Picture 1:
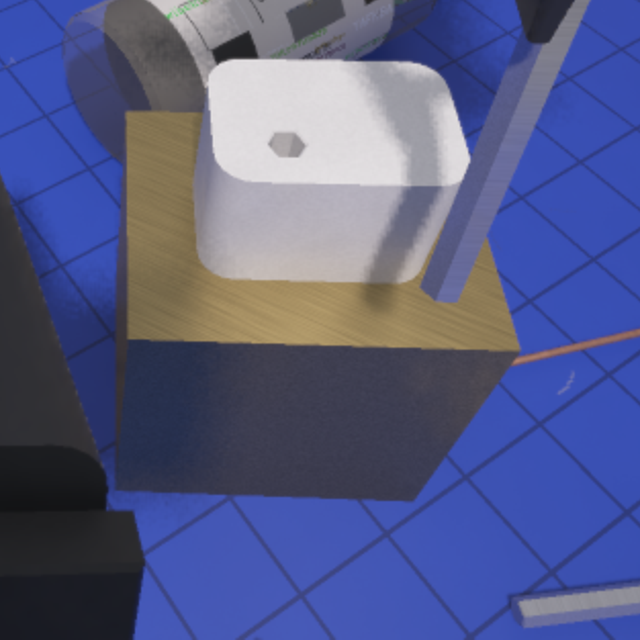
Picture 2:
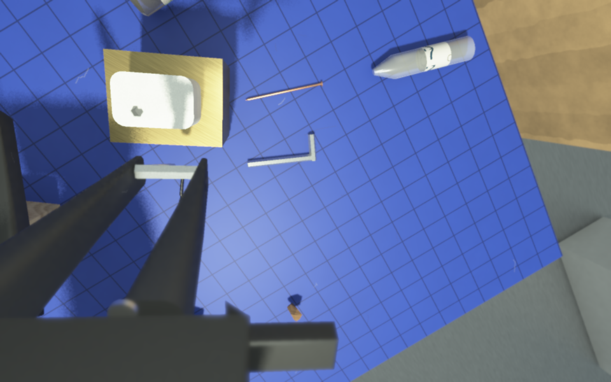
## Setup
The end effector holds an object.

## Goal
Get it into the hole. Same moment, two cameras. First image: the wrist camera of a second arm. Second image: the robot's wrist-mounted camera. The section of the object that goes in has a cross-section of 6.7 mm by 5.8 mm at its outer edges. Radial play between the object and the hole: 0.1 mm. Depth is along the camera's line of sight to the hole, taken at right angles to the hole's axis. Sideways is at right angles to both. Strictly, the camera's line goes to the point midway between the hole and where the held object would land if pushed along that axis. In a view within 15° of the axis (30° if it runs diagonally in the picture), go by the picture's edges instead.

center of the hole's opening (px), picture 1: x=287, y=143
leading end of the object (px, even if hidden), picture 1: x=440, y=289
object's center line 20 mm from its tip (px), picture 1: x=479, y=196
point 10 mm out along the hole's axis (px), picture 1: x=296, y=106
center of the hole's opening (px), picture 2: x=136, y=110
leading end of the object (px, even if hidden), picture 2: x=171, y=168
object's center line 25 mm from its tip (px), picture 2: x=163, y=169
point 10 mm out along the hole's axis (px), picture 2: x=131, y=111
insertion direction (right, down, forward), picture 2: [-0.15, -0.26, 0.95]
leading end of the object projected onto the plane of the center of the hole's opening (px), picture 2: x=173, y=167
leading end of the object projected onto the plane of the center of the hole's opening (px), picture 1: x=433, y=302
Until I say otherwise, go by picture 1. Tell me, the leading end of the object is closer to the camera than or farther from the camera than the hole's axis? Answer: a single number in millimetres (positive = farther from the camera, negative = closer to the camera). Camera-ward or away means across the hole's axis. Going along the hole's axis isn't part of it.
-21.9
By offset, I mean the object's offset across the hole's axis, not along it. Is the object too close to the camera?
Yes.
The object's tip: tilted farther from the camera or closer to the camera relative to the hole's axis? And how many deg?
10 deg closer
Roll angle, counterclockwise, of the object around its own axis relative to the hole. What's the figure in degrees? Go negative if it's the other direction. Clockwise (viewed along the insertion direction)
1
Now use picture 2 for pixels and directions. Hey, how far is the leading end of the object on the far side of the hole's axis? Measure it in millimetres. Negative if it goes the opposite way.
-2.8
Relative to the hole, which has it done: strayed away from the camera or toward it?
toward
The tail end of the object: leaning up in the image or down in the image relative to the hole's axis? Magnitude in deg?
8 deg up
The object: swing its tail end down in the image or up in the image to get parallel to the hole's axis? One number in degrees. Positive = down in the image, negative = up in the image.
8
